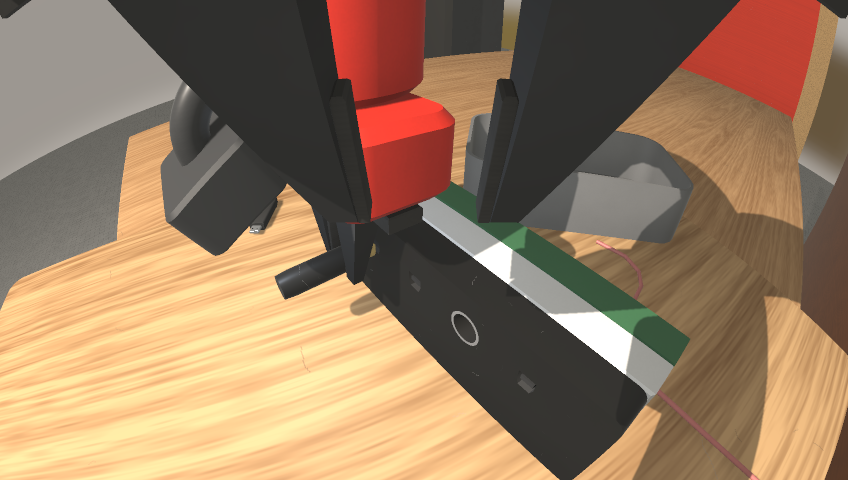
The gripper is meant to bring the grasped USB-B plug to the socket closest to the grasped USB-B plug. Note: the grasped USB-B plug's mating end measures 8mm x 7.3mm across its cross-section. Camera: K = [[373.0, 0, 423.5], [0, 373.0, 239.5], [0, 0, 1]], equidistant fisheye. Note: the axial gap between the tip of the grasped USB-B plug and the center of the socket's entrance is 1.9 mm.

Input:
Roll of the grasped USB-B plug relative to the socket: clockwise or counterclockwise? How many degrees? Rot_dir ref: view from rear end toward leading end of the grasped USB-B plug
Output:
Hard to tell from this view: probably between 14.0° clockwise and 15.0° counterclockwise. I'd look again from closer, or from another side.
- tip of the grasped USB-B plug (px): (371, 246)
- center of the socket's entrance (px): (375, 244)
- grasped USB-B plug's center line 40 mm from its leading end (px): (298, 279)
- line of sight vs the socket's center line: 68.2°
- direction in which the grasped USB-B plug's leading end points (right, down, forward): [0.79, -0.38, 0.48]
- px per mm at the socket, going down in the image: 2.0
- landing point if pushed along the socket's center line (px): (375, 244)
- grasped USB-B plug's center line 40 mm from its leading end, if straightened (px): (298, 279)
